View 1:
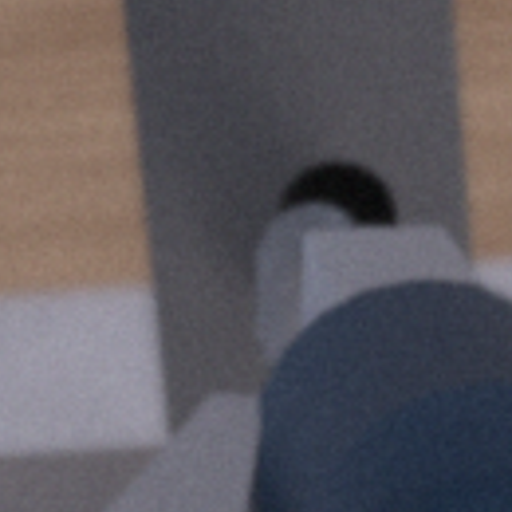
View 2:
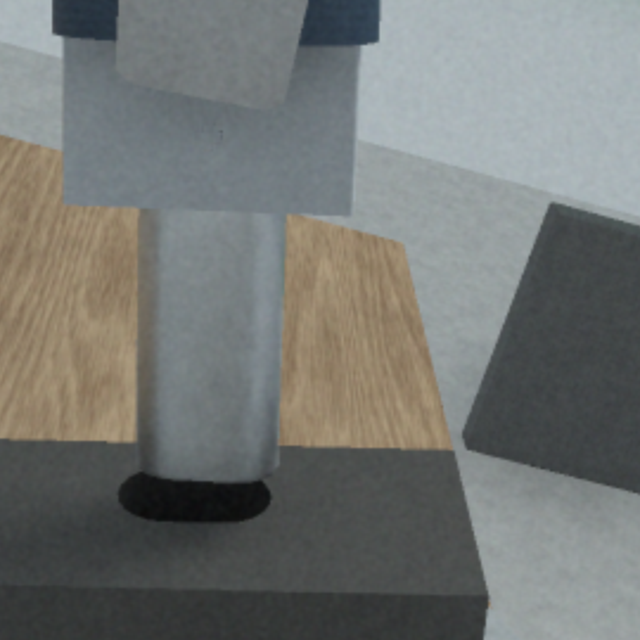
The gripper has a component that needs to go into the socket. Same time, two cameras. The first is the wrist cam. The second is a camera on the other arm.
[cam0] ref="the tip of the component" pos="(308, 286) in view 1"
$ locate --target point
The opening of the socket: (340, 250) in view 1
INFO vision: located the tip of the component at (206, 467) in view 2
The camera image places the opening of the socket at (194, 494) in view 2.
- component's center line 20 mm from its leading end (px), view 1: (371, 410)
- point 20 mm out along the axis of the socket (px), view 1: (321, 376)
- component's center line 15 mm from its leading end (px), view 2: (210, 270)
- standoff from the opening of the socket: 4 mm
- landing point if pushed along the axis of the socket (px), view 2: (205, 508)
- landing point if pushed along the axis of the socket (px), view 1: (312, 265)

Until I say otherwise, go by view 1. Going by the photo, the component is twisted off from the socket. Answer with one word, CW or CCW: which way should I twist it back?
CCW

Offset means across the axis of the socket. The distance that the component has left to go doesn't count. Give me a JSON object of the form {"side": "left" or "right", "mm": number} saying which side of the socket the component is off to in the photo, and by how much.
{"side": "left", "mm": 2}

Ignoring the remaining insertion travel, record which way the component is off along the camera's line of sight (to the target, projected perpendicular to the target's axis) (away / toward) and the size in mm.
Away, 1 mm

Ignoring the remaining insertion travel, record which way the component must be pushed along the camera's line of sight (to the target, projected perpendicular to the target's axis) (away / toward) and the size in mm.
Toward, 1 mm

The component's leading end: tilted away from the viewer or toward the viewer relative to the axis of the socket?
away

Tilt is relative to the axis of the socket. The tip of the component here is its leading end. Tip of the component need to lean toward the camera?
Yes

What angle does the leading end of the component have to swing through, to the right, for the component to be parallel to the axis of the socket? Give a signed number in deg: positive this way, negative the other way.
+13

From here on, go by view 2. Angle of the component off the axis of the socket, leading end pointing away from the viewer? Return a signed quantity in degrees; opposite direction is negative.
-13

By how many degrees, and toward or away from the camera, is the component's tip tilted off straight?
13 degrees, toward the camera.
